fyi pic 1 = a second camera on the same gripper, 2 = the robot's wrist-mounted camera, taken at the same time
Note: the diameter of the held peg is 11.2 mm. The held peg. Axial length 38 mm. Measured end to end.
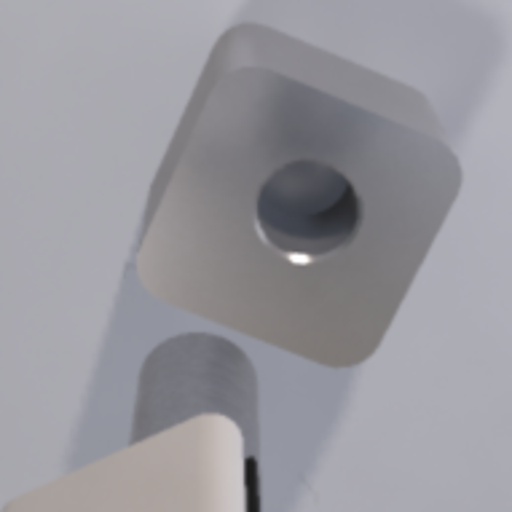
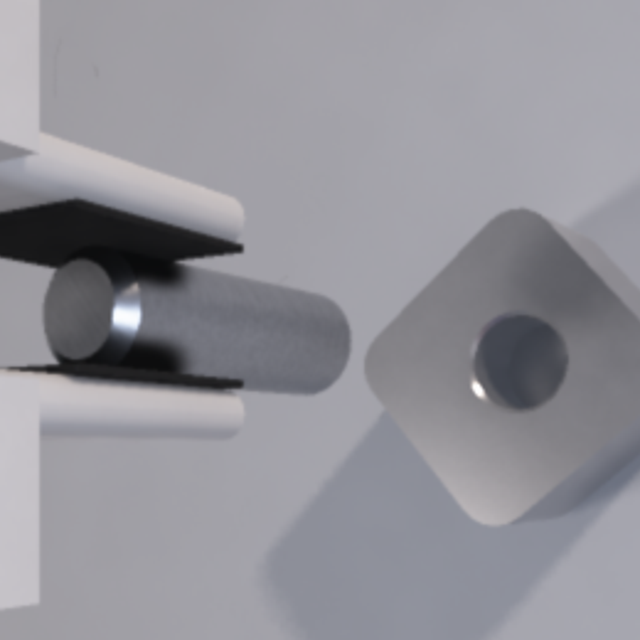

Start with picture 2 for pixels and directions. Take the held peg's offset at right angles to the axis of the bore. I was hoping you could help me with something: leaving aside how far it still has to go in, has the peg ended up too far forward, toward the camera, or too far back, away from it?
back
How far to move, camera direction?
13 mm toward the camera.
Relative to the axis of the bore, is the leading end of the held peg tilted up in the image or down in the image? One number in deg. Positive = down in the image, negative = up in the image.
0
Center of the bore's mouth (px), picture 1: (307, 211)
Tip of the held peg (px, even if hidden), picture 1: (198, 378)
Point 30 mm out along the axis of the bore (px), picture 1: (326, 348)
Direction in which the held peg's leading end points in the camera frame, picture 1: [0.02, -0.25, 0.97]
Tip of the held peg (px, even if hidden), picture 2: (313, 345)
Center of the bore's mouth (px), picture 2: (517, 362)
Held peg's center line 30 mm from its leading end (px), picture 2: (136, 318)
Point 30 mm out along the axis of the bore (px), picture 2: (404, 341)
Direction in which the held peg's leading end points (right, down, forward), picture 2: [0.61, 0.00, 0.80]
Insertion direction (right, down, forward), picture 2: [0.61, 0.00, 0.80]
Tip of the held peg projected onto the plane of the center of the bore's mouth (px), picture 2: (421, 362)
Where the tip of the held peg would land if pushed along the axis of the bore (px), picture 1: (205, 251)
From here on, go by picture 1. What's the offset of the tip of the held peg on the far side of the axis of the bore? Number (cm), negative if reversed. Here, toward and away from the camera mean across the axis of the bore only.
0.5
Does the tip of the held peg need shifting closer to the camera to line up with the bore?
Yes
